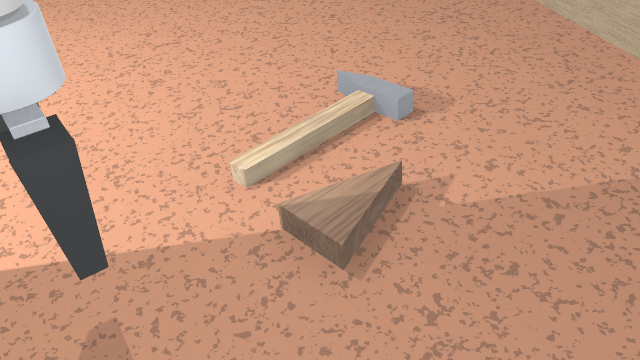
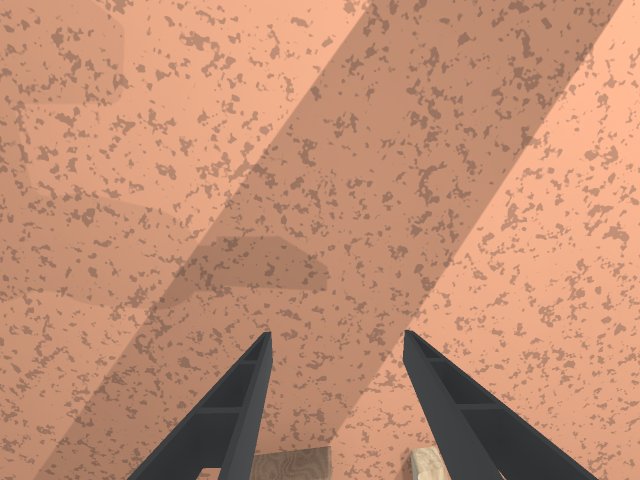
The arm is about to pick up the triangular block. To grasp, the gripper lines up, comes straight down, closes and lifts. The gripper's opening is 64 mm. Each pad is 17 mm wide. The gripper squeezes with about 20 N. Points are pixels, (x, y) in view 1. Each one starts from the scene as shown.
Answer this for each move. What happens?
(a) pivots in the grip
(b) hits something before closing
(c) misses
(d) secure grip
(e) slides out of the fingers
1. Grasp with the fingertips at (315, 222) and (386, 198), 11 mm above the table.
b
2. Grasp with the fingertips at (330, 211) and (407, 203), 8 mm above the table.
b
